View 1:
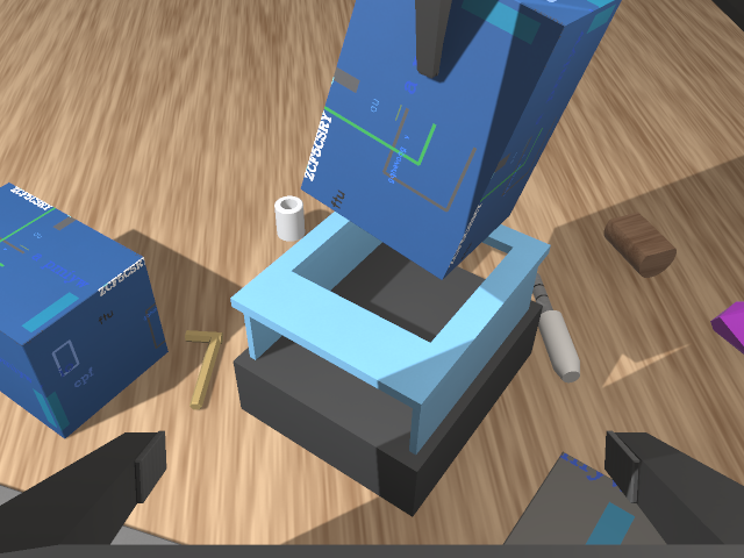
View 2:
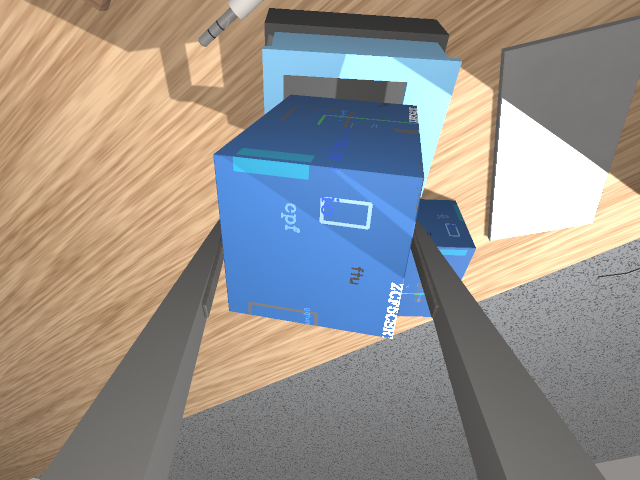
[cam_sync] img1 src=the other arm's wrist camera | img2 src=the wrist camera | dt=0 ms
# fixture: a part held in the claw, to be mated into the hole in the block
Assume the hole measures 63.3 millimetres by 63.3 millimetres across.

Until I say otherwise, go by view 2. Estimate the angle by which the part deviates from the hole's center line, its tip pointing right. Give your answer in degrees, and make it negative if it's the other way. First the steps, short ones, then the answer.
Tip at x=347, y=160
50 mm back along its center line: x=331, y=203
If it were straight, that would be at x=354, y=226
The difference has a component of 20.9 px left
At about 2.49 px/mm, that's 20.9 / 2.49 = 8.4 mm
Its rear end leans asin(8.4 / 50) = 10° that way, so its tip points right
=> +10

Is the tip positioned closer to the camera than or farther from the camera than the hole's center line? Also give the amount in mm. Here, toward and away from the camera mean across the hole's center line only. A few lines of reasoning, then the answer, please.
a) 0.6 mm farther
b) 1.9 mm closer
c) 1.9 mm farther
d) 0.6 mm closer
View 2: tip at x=347, y=160, hole at x=339, y=135
View 1: tip at x=410, y=203, hole at x=404, y=258
Let g be the gap along the axis, d the offset away from view 2's camera, and s the offset to the right in view 2
s ≈ 2.5 mm
In view 2 it looks 12.5 mm out along the axis: 0.48 g + 0.88 d - 0.01 s = 12.5
In view 1 it looks 20.2 mm out along the axis: 0.75 g + 0.22 d - 0.63 s = 20.2
Solving: g = 29.6 mm, d = -1.9 mm
=> b

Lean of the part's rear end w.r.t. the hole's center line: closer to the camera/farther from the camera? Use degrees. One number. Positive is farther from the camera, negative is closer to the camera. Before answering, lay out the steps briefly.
Tip at x=347, y=160
50 mm back along its center line: x=331, y=203
If it were straight, that would be at x=354, y=226
The difference has a component of 22.5 px closer to the camera
At about 1.91 px/mm, that's 22.5 / 1.91 = 11.8 mm
Its rear end leans asin(11.8 / 50) = 14° that way, so its tip points farther from the camera
=> -14

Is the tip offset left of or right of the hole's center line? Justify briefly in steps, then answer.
Tip at x=347, y=160, hole at x=339, y=135
Gap along the axis ≈ 29.7 mm
Pushed straight in, it lands at x=343, y=131
Its miss has a component of 4.5 px right
Scale that way ≈ 1.79 px/mm
Offset = 4.5 / 1.79 = 2.5 mm
=> right

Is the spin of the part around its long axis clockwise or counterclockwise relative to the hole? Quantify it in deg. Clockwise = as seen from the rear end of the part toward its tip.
counterclockwise, 2°

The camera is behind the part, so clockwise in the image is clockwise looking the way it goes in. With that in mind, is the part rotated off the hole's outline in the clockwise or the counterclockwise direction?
It's rotated off in the counterclockwise direction.

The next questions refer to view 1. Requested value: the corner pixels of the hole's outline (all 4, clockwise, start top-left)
x=291, y=271, x=383, y=191, x=513, y=247, x=430, y=342

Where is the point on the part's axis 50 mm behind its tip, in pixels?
x=461, y=80

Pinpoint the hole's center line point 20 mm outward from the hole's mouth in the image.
x=406, y=219

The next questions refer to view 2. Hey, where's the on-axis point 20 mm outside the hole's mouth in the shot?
x=341, y=154

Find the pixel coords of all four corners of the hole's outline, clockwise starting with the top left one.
x=283, y=74, x=407, y=82, x=385, y=184, x=283, y=179

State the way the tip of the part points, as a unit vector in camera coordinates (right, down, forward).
[0.19, -0.51, 0.84]

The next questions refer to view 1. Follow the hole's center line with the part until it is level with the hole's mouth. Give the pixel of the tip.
x=406, y=264
